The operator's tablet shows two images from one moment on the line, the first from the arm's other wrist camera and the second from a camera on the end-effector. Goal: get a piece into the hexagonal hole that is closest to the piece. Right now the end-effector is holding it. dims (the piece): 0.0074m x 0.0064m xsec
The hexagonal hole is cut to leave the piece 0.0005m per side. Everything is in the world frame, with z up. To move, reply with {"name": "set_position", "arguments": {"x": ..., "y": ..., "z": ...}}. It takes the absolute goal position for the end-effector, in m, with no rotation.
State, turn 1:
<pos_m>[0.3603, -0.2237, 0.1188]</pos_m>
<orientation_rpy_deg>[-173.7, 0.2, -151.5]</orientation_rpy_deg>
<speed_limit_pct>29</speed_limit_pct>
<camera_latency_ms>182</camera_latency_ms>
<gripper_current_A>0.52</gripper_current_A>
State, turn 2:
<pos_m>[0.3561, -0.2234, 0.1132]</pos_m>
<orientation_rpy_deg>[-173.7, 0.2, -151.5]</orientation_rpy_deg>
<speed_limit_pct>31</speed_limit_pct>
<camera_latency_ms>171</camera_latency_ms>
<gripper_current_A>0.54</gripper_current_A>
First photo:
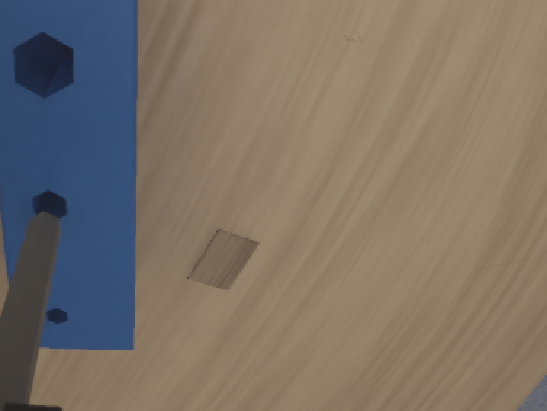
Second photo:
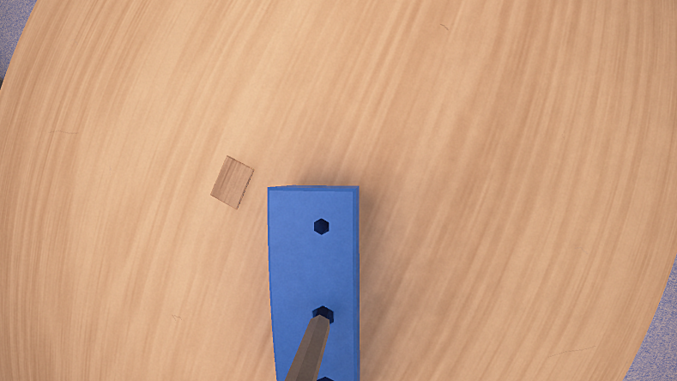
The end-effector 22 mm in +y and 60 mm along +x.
{"name": "set_position", "arguments": {"x": 0.4161, "y": -0.2014, "z": 0.1132}}
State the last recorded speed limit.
31%
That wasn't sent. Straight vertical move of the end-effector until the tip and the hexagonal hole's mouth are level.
{"name": "set_position", "arguments": {"x": 0.3561, "y": -0.2234, "z": 0.1053}}
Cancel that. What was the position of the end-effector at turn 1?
[0.3603, -0.2237, 0.1188]
